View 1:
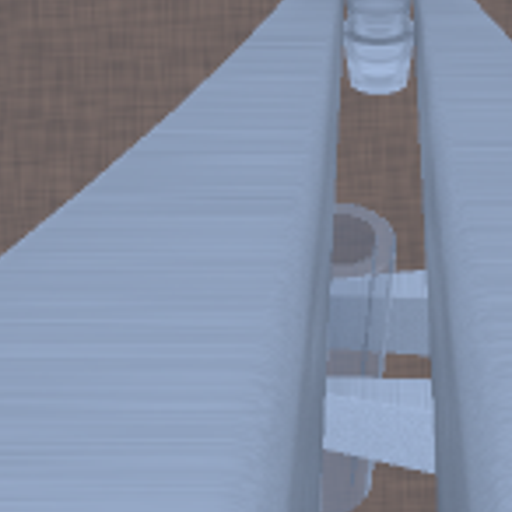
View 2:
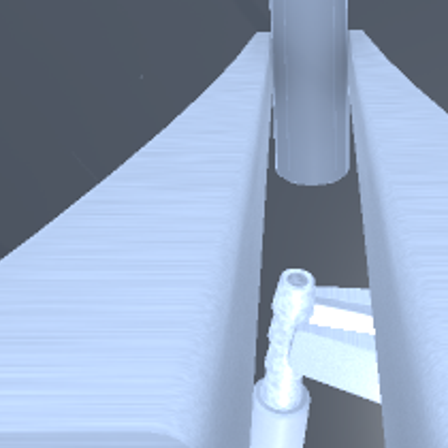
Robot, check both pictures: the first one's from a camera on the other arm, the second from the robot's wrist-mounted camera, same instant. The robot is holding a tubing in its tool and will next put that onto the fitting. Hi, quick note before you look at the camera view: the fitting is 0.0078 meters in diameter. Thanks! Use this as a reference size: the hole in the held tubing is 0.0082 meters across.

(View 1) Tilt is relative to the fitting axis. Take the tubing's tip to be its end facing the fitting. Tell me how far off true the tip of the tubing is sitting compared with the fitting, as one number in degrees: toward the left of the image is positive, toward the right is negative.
-4°

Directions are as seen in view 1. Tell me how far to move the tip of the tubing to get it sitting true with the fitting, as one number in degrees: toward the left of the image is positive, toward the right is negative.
4°

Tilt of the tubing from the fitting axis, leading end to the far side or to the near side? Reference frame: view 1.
near side
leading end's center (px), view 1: (340, 239)
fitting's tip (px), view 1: (378, 80)
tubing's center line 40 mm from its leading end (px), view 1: (322, 470)
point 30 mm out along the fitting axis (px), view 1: (378, 307)
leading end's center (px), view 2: (312, 168)
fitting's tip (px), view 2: (297, 279)
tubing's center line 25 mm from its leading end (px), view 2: (309, 31)
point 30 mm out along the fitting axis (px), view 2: (318, 131)
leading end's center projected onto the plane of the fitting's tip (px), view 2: (298, 264)
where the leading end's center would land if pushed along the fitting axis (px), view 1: (338, 80)

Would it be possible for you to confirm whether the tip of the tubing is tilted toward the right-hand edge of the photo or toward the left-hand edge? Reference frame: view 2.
It is tilted toward the right-hand edge.

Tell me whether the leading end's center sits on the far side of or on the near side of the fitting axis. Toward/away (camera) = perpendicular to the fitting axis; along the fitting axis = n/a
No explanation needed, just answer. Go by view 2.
far side
